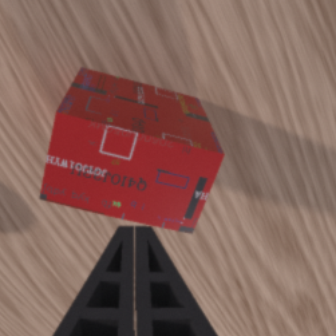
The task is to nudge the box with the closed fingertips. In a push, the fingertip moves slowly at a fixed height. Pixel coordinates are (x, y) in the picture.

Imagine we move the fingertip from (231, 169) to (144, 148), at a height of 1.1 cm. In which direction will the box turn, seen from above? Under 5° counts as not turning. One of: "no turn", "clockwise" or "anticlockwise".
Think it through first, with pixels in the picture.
In the picture, it goes mostly left.
The center of mass is at (130, 141). Projected to the push's height, it's at (130, 121).
The push's line passes below the center of mass.
Pushing left, below the center of mass, turns it clockwise.
Answer: clockwise
